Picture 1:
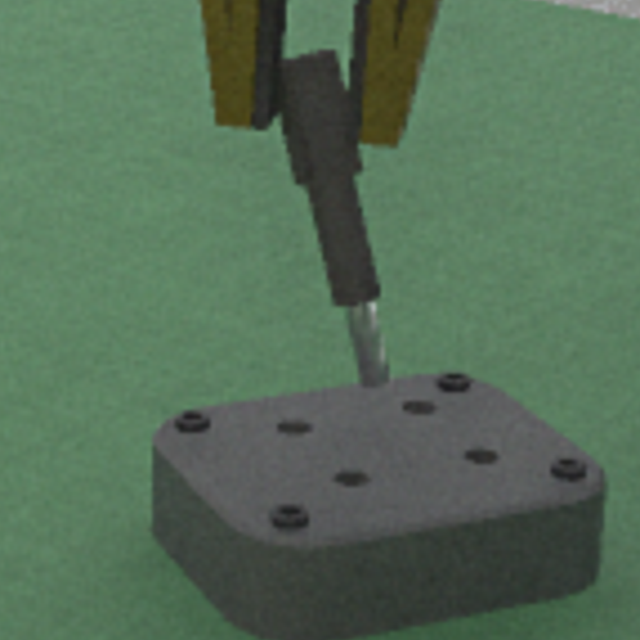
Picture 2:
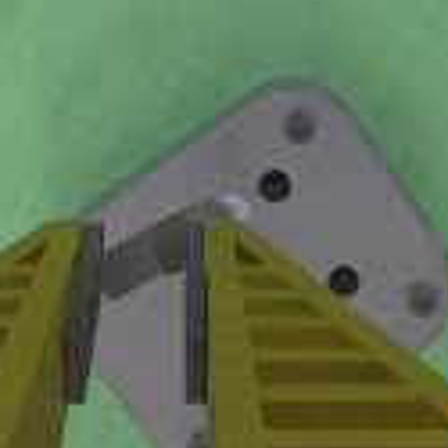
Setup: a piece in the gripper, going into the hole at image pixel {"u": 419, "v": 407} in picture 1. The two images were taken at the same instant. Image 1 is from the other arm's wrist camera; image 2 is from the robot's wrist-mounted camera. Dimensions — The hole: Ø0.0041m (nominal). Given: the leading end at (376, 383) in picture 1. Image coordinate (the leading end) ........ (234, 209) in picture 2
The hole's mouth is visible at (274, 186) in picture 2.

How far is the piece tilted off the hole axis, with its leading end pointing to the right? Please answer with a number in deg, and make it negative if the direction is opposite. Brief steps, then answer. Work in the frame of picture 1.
Leading end at (376, 383)
30 mm back along its center line: (318, 129)
If it were straight, that would be at (386, 130)
The difference has a component of 69.7 px to the left
At about 8.96 px/mm, that's 69.7 / 8.96 = 7.8 mm
Its tail end leans asin(7.8 / 30) = 15° that way, so its leading end points to the right
=> 15
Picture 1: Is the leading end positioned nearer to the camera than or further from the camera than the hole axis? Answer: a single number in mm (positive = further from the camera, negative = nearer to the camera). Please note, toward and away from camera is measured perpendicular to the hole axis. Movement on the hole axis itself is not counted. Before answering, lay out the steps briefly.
Picture 1: leading end at (376, 383), hole at (419, 407)
Picture 2: leading end at (234, 209), hole at (274, 186)
Let g be the gap along the axis, d the offset away from picture 1's camera, and s the offset to the right in picture 1
s ≈ -5.1 mm
In picture 1 it looks 2.5 mm out along the axis: 0.92 g + 0.39 d = 2.5
In picture 2 it looks 2.7 mm out along the axis: 0.23 g - 0.97 d - 0.11 s = 2.7
Solving: g = 3.3 mm, d = -1.4 mm
=> -1.4
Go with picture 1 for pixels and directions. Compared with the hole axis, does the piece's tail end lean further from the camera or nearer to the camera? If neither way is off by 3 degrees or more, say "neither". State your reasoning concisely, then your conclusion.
If it were straight, the piece would be seen about 68° from end-on
It's seen about 76° from end-on
Its tail end leans 76 - 68 = 8° further from the camera, so its leading end points nearer to the camera
=> further
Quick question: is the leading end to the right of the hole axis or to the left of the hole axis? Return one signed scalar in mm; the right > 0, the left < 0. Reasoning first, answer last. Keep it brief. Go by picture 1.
Leading end at (376, 383), hole at (419, 407)
Gap along the axis ≈ 3.4 mm
Pushed straight in, it lands at (375, 410)
Its miss has a component of 44.1 px to the left
Scale that way ≈ 8.68 px/mm
Offset = 44.1 / 8.68 = 5.1 mm
=> -5.1
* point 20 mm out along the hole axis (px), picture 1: (427, 242)
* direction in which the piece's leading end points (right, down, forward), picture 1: [0.22, 0.96, 0.18]
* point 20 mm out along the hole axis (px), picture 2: (275, 228)
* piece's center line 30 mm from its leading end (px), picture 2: (152, 252)
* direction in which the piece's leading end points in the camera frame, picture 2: [0.32, -0.07, 0.95]
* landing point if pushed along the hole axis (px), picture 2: (235, 202)
